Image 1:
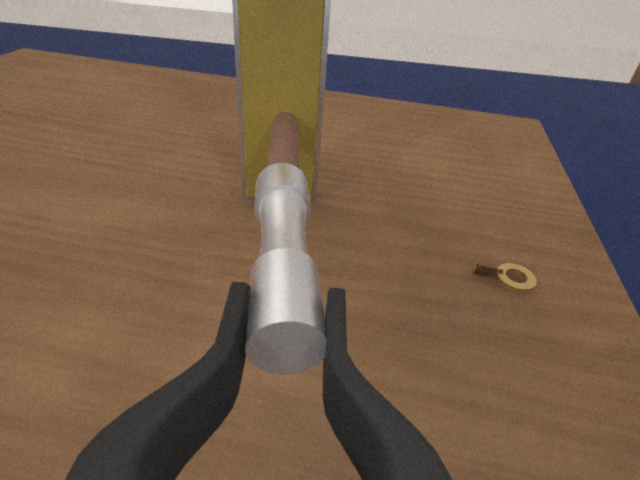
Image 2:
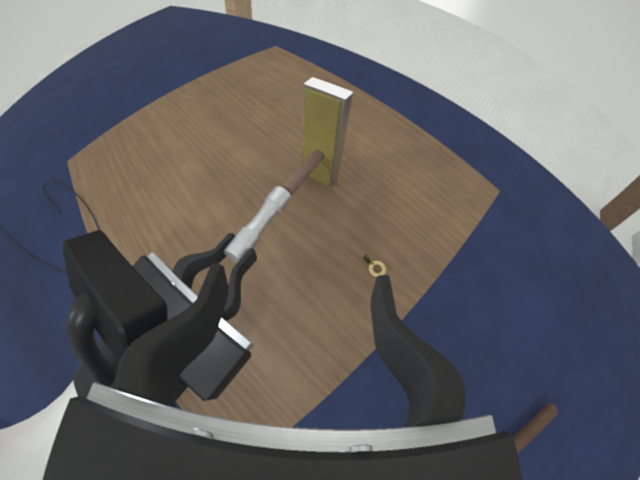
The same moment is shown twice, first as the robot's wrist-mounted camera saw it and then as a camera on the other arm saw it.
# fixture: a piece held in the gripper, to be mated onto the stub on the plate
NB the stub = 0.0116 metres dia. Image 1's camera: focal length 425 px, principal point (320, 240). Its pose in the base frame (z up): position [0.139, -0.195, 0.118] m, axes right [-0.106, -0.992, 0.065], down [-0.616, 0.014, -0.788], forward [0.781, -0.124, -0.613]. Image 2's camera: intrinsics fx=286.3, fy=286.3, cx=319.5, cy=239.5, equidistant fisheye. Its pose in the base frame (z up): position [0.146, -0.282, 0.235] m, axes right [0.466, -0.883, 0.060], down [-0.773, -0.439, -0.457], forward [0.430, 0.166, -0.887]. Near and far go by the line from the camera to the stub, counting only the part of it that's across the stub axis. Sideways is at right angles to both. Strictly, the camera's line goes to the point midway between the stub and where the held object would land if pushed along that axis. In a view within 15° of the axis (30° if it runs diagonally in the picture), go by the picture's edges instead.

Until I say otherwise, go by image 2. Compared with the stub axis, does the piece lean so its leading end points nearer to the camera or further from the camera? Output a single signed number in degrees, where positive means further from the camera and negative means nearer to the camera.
2
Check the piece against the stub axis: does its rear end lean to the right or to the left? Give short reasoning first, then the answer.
Leading end at (282, 193)
50 mm back along its center line: (246, 239)
If it were straight, that would be at (244, 239)
The difference has a component of 2.0 px to the right
At about 1.32 px/mm, that's 2.0 / 1.32 = 1.5 mm
Its rear end leans asin(1.5 / 50) = 2° that way, so its leading end points to the left
Answer: Right
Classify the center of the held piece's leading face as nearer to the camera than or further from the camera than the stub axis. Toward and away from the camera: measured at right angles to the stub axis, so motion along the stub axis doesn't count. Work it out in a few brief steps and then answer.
Image 2: leading end at (282, 193), stub at (287, 190)
Image 1: leading end at (281, 186), stub at (282, 183)
Let g be the gap along the axis, d the offset away from image 2's camera, and s the offset to the right in image 2
s ≈ -1.1 mm
In image 2 it looks 4.3 mm out along the axis: 0.88 g + 0.48 d = 4.3
In image 1 it looks 0.7 mm out along the axis: 0.51 g + 0.79 d + 0.33 s = 0.7
Solving: g = 6.4 mm, d = -2.8 mm
Answer: Nearer
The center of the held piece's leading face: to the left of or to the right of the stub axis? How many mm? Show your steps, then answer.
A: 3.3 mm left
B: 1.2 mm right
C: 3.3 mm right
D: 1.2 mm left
Leading end at (282, 193), stub at (287, 190)
Gap along the axis ≈ 6.3 mm
Pushed straight on, it lands at (287, 188)
Its miss has a component of 1.4 px to the left
Scale that way ≈ 1.19 px/mm
Offset = 1.4 / 1.19 = 1.2 mm
Answer: D
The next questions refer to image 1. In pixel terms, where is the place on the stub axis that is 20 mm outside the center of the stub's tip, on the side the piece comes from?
(280, 216)
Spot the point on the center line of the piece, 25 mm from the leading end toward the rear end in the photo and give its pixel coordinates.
(283, 229)
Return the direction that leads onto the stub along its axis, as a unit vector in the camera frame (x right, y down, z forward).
[-0.04, -0.62, 0.79]
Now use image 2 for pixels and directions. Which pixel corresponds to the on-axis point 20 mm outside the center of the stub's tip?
(273, 207)
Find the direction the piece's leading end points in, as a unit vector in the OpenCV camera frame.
[0.48, -0.75, 0.45]
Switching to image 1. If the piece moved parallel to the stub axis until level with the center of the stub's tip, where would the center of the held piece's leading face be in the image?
(282, 176)
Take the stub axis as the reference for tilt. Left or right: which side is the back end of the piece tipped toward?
Right
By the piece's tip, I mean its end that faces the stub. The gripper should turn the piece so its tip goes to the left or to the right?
So the tip goes to the right.
